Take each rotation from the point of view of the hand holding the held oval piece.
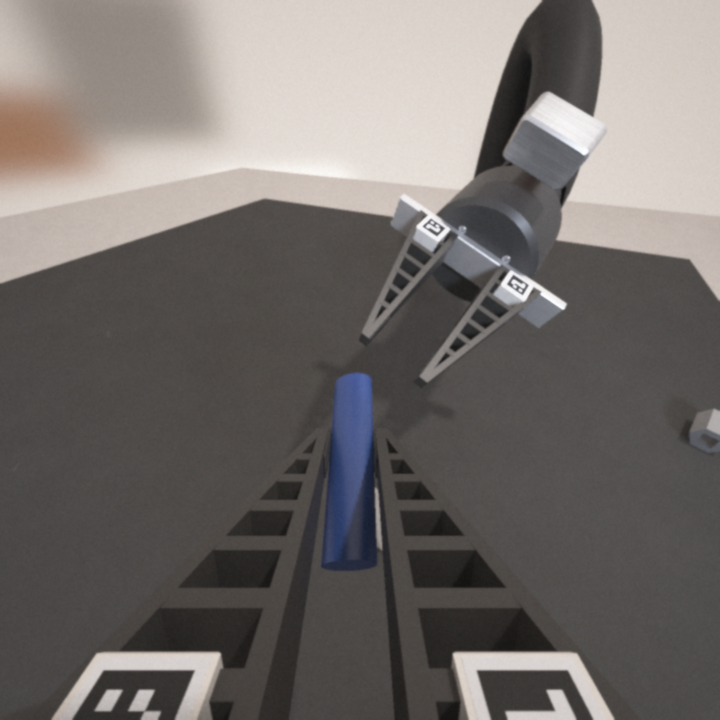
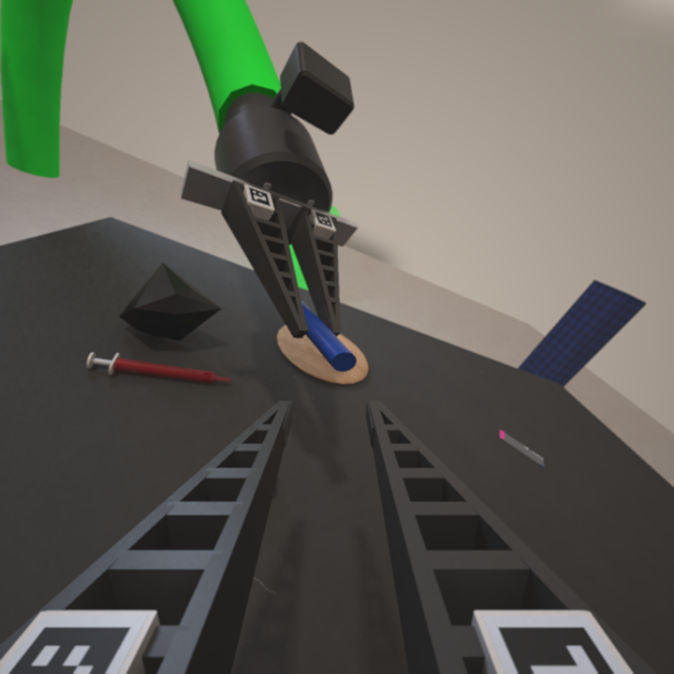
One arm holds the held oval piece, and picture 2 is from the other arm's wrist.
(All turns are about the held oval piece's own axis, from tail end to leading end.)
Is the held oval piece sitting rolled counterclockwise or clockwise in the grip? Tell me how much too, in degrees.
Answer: 17° counterclockwise
